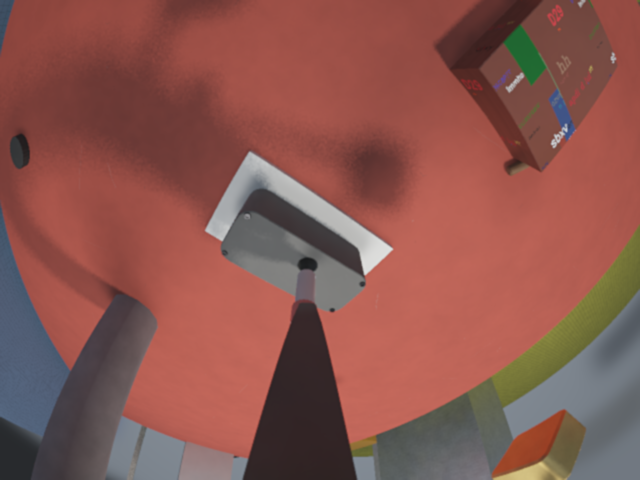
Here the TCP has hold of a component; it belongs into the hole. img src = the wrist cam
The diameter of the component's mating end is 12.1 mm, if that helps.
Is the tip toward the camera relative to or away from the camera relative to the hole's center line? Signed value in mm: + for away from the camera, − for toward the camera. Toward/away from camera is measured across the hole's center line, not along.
-0.1

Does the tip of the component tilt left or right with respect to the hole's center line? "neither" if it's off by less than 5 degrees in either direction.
neither

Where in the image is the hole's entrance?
(307, 265)

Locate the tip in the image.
(306, 275)

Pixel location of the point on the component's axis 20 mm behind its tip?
(305, 297)

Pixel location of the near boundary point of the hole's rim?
(308, 257)

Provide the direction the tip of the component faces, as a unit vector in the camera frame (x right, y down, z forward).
[0.01, -0.55, 0.83]

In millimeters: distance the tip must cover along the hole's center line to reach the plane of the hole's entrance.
10.7 mm

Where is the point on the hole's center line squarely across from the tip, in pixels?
(307, 275)

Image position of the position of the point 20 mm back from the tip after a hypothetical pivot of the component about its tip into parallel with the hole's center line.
(305, 297)

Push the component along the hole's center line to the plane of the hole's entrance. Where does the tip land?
(307, 265)
